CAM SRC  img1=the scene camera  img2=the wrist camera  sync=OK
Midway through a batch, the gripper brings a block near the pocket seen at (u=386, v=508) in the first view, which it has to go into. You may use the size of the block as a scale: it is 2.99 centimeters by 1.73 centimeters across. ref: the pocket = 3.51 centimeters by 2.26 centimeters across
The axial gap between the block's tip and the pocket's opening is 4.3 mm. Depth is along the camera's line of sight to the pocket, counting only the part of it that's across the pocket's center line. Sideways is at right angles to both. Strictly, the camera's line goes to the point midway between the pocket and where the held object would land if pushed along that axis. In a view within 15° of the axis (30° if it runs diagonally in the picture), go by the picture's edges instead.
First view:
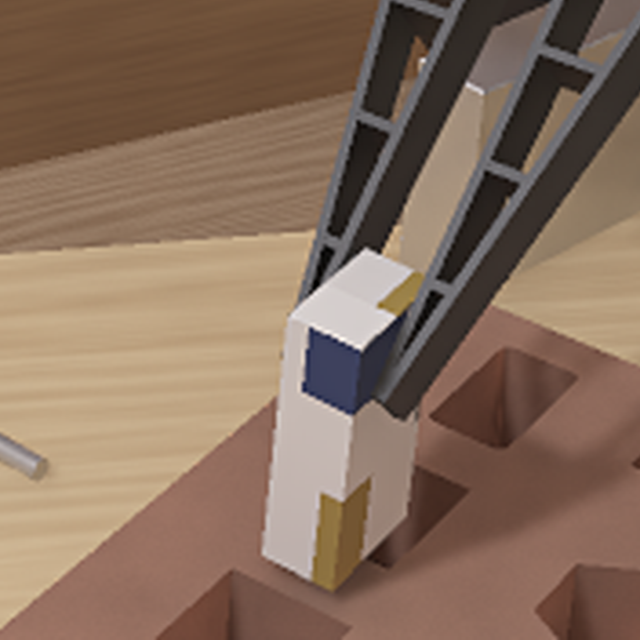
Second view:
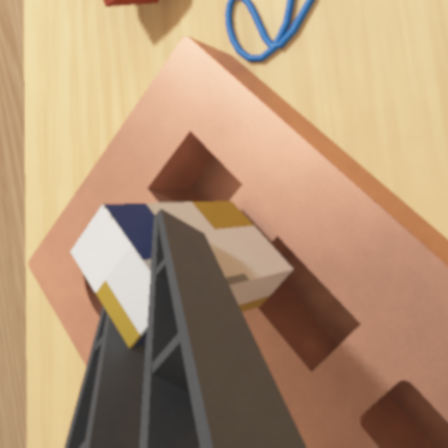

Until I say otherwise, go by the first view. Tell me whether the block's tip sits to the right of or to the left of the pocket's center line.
Left
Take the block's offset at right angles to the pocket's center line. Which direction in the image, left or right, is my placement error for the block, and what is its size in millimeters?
Left, 10 mm
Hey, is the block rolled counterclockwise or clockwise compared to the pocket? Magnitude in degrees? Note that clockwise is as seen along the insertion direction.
0 degrees
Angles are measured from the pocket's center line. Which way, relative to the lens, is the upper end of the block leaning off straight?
Toward the lens
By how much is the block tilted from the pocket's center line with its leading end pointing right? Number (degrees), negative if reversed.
-1
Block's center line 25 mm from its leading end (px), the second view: (202, 259)
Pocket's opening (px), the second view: (293, 301)
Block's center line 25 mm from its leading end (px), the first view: (346, 442)
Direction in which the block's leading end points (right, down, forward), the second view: [0.64, 0.11, 0.76]
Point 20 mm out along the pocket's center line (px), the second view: (266, 312)
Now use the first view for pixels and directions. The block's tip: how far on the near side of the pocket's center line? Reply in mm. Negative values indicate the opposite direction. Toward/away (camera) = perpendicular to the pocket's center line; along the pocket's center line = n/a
+18
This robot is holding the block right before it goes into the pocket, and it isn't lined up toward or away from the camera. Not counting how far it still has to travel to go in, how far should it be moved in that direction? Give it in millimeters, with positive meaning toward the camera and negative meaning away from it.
-18 mm
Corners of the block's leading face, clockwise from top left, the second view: (232, 201), (293, 269), (260, 306), (204, 236)
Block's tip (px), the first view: (334, 537)
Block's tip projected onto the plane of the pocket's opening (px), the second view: (252, 250)
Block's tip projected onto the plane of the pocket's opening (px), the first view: (333, 553)
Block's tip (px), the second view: (246, 251)
